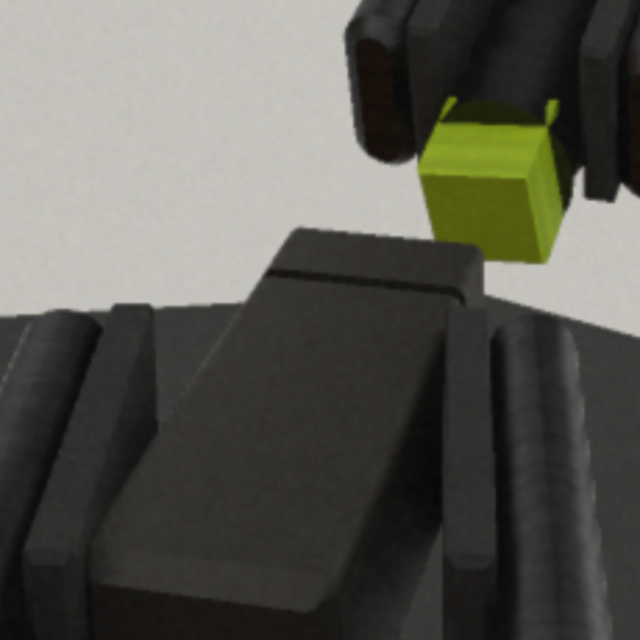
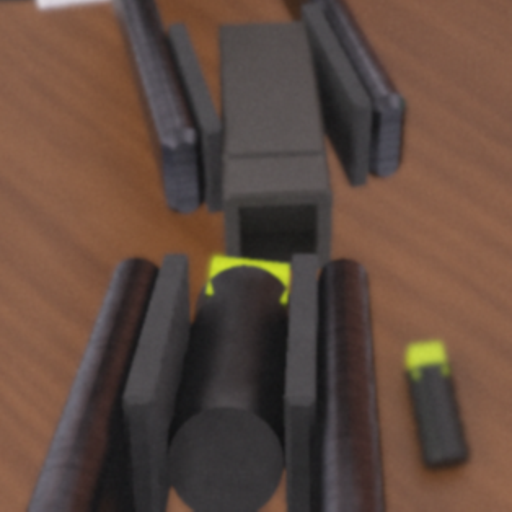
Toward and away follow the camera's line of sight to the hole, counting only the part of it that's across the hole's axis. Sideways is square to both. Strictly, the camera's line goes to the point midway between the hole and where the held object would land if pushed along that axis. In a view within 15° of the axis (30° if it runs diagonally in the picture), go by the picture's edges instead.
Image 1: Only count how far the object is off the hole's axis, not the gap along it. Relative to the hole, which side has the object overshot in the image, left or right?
Right
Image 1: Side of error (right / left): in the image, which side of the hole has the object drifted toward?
Right
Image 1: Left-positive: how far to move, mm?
2.7 mm
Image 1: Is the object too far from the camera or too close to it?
Too close to the camera, by 3.9 mm.
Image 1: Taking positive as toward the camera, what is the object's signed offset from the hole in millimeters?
+3.9 mm
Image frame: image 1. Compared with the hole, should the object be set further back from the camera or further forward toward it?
Further back
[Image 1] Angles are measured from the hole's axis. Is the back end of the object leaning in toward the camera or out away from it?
toward
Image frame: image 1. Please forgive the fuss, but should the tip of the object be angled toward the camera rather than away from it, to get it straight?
Yes
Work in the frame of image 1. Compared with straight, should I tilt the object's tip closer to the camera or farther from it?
Closer to the camera.
